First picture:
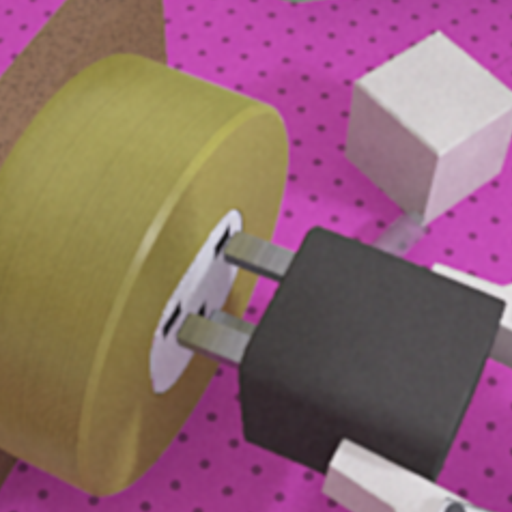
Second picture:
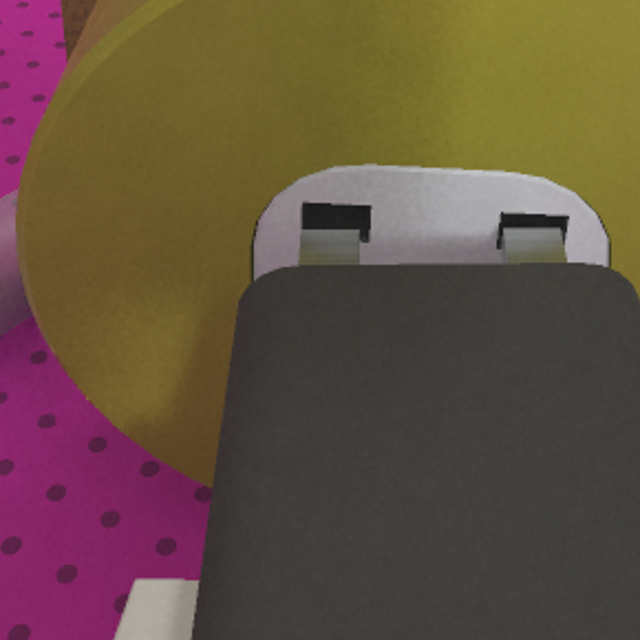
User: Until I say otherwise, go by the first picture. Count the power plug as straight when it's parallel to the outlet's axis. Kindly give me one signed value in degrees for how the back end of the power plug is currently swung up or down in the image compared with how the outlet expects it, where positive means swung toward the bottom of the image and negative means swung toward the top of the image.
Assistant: -2.3°
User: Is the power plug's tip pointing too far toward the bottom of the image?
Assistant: Yes
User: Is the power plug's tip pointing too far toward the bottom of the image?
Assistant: Yes
